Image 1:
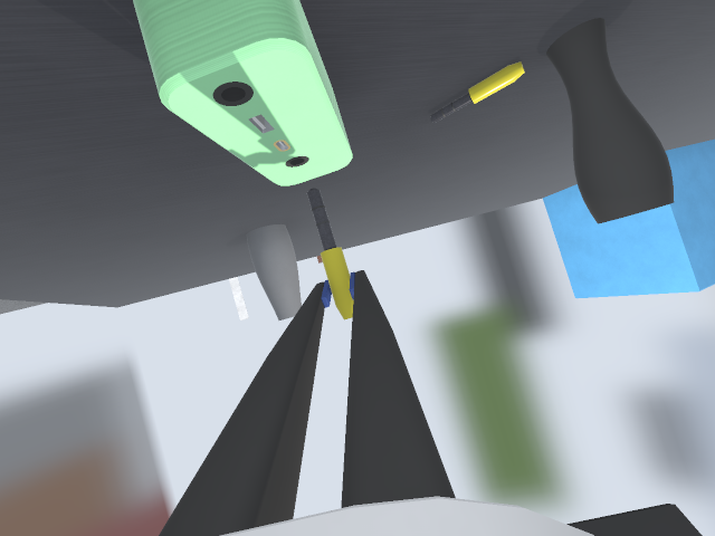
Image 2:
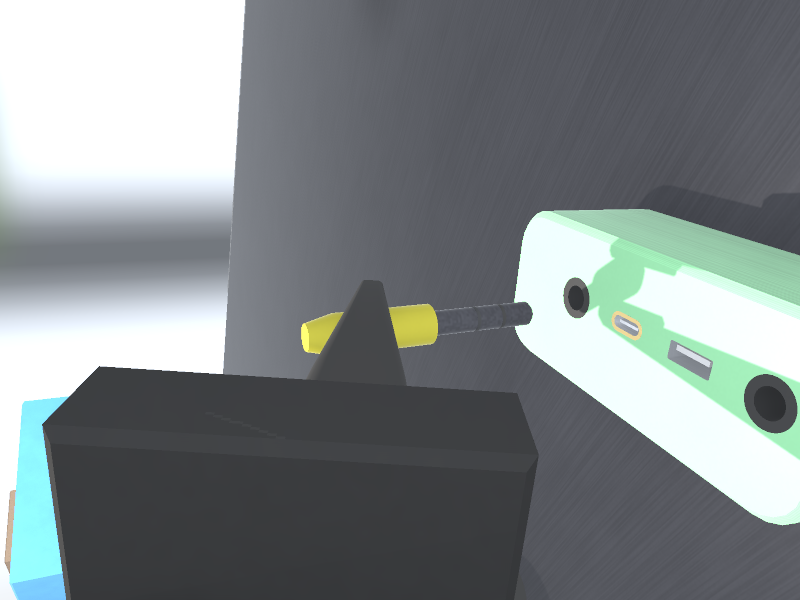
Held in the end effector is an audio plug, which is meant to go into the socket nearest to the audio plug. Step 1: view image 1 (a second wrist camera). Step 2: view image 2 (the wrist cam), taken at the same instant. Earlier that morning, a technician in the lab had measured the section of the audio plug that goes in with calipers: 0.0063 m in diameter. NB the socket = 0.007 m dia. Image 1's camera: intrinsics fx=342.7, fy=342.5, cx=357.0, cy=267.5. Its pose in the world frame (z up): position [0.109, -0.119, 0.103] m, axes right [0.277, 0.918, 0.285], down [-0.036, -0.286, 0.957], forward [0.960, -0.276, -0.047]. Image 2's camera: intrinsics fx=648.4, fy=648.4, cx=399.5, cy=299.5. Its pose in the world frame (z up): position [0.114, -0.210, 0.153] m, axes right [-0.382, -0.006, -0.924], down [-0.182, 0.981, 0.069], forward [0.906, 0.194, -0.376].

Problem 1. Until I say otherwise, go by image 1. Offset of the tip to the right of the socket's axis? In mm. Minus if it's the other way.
3.2

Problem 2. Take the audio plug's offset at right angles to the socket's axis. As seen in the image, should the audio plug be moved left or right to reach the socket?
Left
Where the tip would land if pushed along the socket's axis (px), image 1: (303, 159)

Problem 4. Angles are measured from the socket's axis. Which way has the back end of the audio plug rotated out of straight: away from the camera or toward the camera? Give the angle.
Toward the camera, 2°

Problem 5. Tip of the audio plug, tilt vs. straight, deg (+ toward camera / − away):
-2°
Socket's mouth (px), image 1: (297, 161)
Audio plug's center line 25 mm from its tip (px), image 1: (327, 240)
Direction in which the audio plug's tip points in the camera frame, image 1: [-0.29, -0.95, 0.07]
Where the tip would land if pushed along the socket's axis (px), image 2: (573, 308)
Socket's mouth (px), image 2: (576, 297)
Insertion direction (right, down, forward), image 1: [-0.28, -0.96, 0.05]
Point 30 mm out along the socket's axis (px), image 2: (481, 305)
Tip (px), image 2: (528, 312)
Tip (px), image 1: (312, 189)
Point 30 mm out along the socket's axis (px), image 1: (315, 222)
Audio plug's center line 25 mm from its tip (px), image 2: (446, 322)
